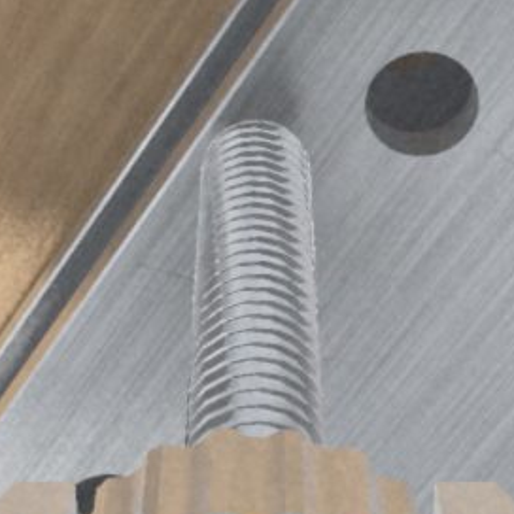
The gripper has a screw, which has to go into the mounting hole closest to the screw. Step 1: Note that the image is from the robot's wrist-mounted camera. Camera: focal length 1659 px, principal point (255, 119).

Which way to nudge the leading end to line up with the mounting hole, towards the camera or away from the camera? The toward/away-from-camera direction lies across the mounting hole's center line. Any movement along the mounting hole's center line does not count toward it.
towards

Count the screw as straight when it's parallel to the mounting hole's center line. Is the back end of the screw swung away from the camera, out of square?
Yes

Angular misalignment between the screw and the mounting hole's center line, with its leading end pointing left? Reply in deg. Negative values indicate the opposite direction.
0

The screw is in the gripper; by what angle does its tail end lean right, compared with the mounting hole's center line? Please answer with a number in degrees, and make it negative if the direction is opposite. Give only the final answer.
0
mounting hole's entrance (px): (422, 104)
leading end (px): (255, 165)
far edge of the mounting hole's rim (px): (426, 155)
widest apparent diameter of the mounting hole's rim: 115 px
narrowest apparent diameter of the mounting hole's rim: 104 px
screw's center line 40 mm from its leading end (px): (255, 435)
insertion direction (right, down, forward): [0.00, -0.41, 0.91]
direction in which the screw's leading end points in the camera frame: [0.00, -0.45, 0.89]
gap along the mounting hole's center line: 6.2 mm
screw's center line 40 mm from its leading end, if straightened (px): (256, 414)
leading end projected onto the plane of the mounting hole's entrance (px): (255, 136)
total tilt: 3 deg
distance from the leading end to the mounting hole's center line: 16.0 mm
